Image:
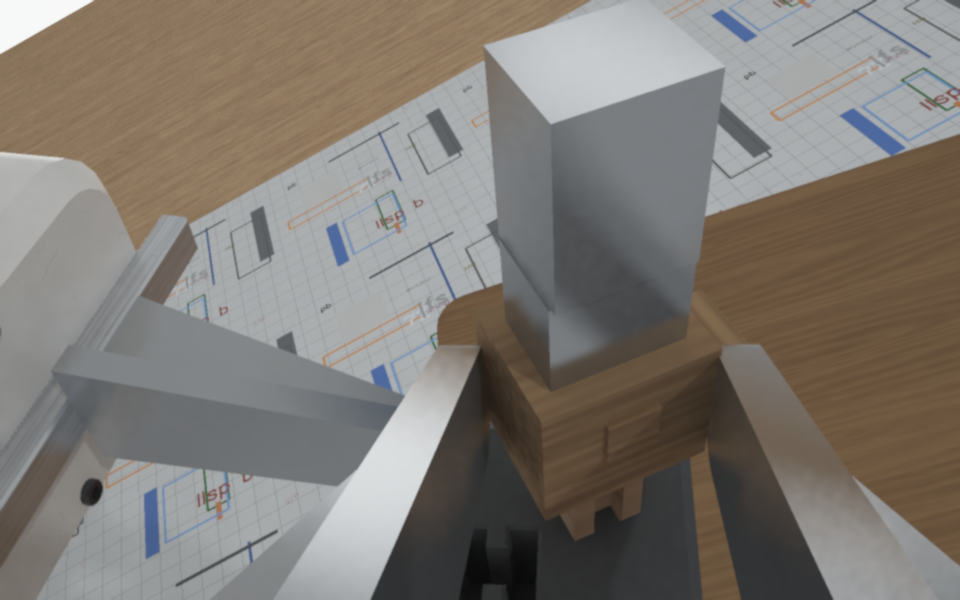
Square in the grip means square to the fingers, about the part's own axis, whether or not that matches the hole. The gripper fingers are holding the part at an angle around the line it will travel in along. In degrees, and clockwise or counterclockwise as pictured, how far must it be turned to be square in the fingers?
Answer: 28 degrees, clockwise
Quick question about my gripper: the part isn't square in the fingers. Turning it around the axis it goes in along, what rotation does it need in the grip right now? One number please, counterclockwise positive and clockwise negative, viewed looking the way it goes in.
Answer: -28°
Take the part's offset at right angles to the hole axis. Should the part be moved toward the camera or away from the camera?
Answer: toward the camera
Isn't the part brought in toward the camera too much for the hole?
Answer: No
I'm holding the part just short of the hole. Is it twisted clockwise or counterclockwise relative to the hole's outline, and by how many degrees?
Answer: Counterclockwise, 28 degrees.
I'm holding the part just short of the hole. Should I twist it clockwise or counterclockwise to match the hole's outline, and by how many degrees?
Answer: Clockwise, 28 degrees.
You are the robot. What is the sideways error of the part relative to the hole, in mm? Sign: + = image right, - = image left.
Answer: +11.9 mm
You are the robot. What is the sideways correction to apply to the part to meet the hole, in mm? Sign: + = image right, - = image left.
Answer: -11.9 mm
